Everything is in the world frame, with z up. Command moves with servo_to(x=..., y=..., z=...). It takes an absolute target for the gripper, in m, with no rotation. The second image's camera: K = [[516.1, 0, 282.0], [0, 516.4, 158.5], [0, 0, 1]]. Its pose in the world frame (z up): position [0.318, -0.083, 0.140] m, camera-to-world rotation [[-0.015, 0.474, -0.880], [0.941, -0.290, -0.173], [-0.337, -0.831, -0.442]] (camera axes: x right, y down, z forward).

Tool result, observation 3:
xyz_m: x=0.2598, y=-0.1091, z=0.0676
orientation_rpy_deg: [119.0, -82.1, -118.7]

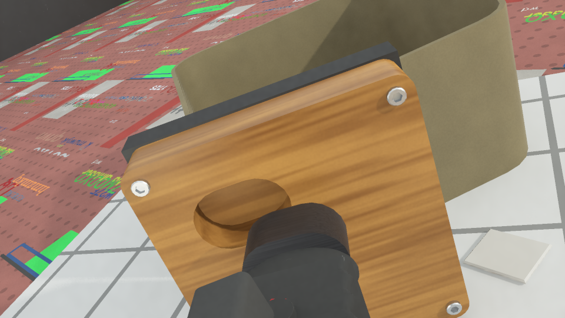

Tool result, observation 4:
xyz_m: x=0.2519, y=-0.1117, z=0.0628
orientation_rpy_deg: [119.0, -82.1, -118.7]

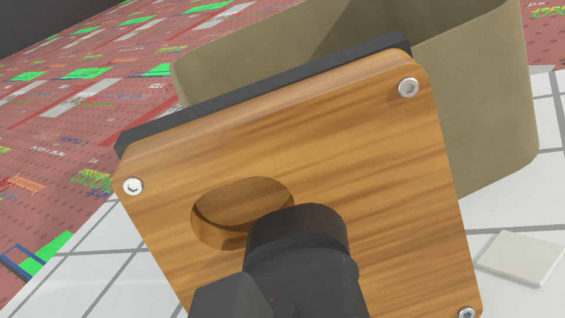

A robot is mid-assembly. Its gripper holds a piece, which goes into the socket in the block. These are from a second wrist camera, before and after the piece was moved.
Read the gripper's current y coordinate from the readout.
-0.1117
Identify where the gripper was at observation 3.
x=0.2598, y=-0.1091, z=0.0676
